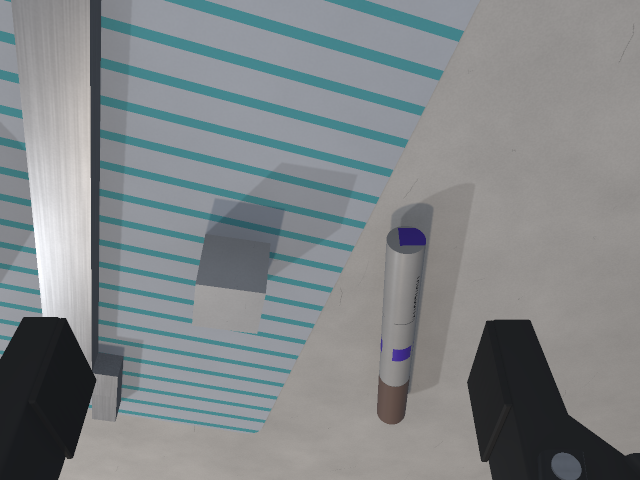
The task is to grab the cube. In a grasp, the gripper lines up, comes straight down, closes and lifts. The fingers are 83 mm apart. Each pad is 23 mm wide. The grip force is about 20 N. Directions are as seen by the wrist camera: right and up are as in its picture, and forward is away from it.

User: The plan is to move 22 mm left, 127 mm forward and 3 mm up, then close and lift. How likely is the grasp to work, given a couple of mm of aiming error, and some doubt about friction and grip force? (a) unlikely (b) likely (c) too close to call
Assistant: b

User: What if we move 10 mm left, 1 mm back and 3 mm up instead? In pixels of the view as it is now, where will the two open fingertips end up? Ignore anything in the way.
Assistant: (30, 336) and (427, 338)

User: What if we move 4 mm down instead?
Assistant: (82, 366) and (475, 369)

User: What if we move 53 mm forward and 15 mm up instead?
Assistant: (151, 269) and (430, 270)

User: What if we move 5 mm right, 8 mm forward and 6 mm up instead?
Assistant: (120, 318) and (490, 320)
